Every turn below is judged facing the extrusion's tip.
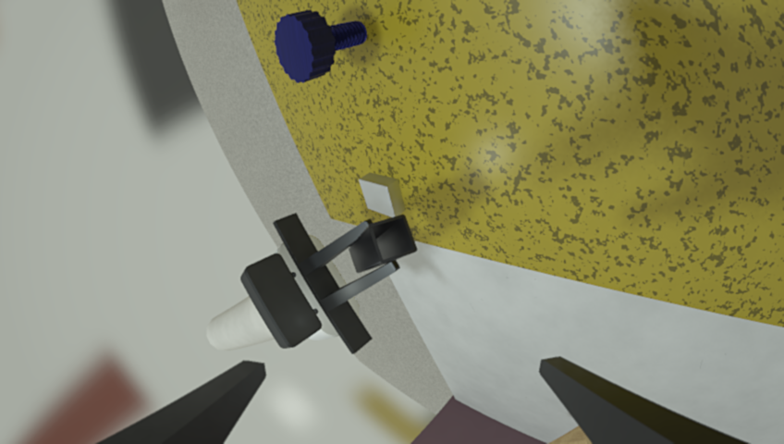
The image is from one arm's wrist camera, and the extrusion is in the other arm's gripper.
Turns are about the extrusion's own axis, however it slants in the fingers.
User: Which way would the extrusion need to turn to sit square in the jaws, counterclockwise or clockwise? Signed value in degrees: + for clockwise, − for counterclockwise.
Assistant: -13
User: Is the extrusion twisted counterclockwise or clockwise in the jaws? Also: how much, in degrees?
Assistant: 13 degrees clockwise
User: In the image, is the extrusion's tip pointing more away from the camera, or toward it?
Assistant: Toward
